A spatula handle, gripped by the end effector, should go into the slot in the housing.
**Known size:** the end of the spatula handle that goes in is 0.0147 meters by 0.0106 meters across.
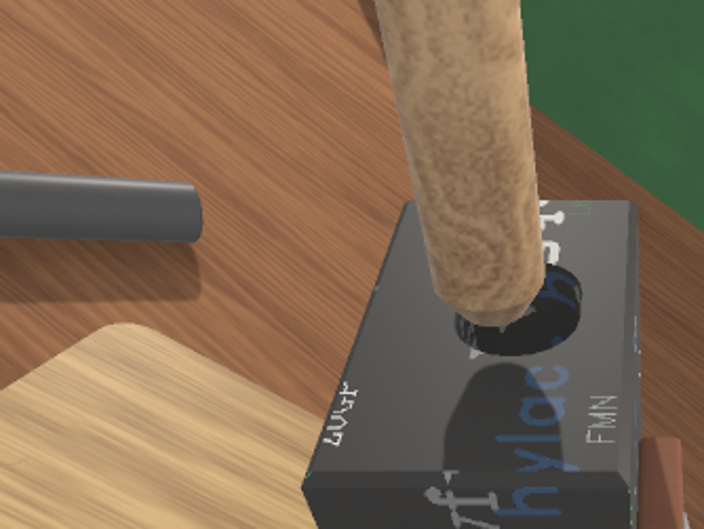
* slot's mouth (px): (519, 305)
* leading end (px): (494, 299)
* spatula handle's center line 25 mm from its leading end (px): (455, 37)
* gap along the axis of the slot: 5 mm
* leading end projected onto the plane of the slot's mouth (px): (500, 336)

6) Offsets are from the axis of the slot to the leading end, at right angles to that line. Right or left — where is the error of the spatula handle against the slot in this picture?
Left

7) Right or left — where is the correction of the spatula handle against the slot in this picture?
Right

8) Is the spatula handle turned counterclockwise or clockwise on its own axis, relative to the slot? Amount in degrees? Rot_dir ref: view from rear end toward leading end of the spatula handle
counterclockwise, 7°

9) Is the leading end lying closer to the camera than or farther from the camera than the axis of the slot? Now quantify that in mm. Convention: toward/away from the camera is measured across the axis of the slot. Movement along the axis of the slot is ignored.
closer, 5 mm

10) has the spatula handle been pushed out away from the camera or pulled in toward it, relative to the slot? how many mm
pulled in toward the camera, 5 mm

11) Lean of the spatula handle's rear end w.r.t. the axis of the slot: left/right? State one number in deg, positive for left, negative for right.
0
